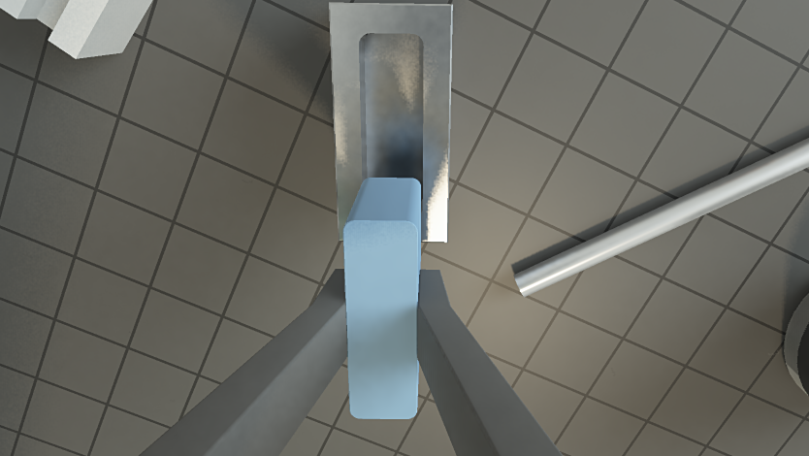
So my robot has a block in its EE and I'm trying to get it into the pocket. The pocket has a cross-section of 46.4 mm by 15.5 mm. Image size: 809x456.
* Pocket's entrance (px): (392, 130)
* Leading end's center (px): (392, 263)
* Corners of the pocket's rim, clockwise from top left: (358, 33), (423, 33), (422, 218), (363, 218)
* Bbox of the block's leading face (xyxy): [361, 177, 421, 342]
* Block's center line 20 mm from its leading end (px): (386, 300)
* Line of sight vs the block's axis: 24°

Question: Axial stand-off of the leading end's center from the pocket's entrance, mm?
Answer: Unclear when looking along the axis: probably 0 to 9 mm. A side view would settle it.
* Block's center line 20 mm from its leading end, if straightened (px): (386, 300)
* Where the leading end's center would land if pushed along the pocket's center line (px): (393, 253)

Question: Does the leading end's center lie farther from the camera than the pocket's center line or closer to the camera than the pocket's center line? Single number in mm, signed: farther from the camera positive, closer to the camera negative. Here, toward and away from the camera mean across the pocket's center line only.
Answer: 32

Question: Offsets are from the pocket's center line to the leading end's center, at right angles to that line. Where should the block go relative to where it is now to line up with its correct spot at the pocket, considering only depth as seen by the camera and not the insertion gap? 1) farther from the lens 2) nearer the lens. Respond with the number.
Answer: 2

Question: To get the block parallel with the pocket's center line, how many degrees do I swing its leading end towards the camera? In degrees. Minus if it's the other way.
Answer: 0

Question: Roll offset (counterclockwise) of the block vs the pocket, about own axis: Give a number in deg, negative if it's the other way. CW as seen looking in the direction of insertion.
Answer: 0
